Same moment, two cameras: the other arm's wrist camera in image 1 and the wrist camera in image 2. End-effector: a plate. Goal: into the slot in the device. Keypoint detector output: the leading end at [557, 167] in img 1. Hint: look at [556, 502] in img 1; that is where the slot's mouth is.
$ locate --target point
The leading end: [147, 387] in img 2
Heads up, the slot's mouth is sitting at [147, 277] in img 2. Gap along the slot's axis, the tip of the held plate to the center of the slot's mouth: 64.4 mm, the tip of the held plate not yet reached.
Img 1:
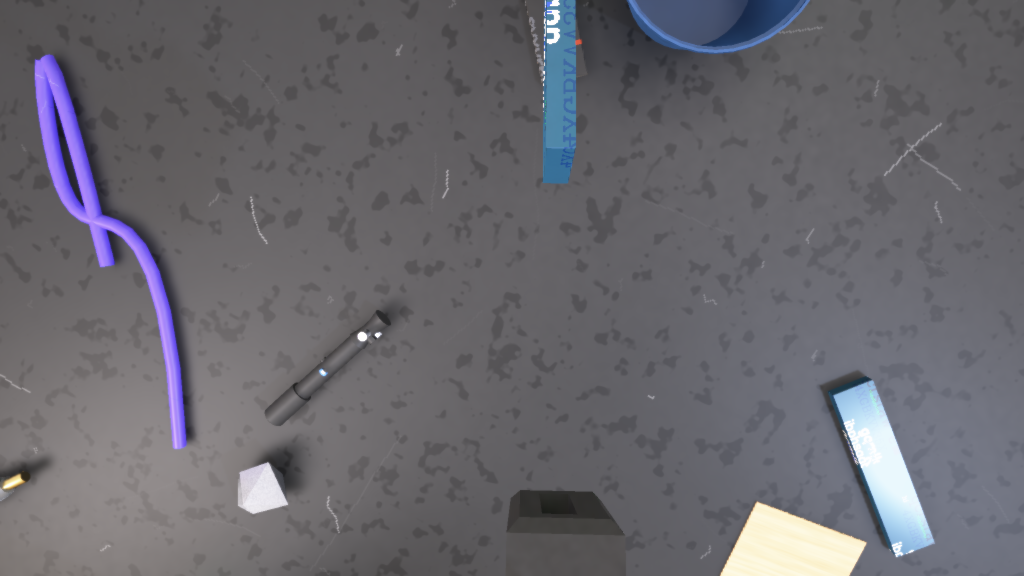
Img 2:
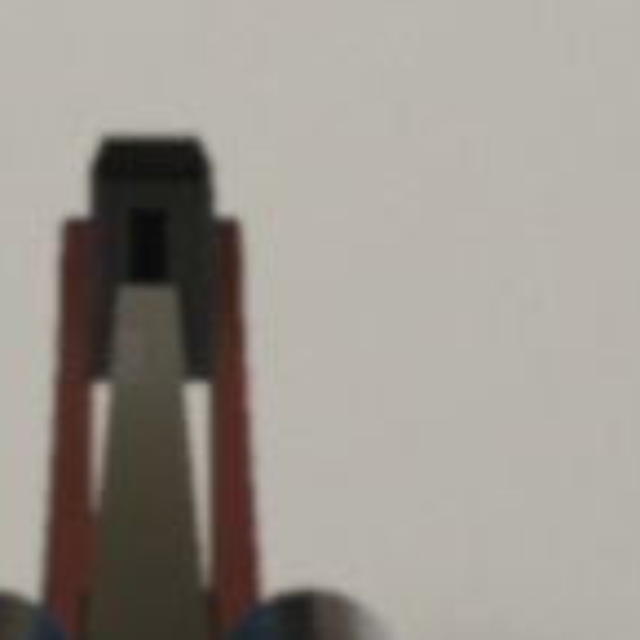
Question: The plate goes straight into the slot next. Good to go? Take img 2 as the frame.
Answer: Yes. It's lined up and straight, so push it straight in.
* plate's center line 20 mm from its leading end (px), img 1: [558, 75]
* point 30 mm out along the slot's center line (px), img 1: [557, 337]
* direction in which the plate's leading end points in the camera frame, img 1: [-0.02, 0.98, -0.17]
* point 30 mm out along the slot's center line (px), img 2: [147, 319]
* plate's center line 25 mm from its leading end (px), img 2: [147, 462]
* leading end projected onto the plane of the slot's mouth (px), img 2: [147, 277]
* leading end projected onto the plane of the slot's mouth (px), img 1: [556, 502]
